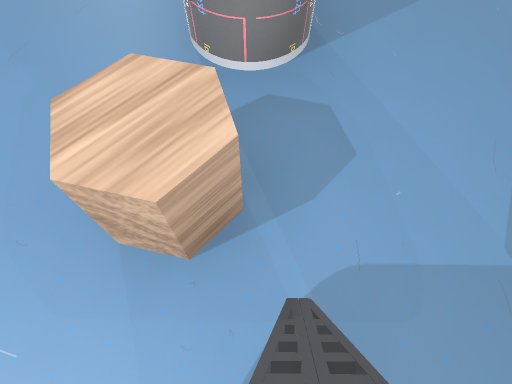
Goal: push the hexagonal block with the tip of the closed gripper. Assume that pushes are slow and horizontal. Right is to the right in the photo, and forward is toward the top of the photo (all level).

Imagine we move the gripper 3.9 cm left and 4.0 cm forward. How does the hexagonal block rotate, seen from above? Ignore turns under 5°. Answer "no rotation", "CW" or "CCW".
no rotation

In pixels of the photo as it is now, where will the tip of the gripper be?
(177, 185)

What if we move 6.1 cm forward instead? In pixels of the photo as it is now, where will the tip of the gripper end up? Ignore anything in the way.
(288, 136)

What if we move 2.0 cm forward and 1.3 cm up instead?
(299, 221)
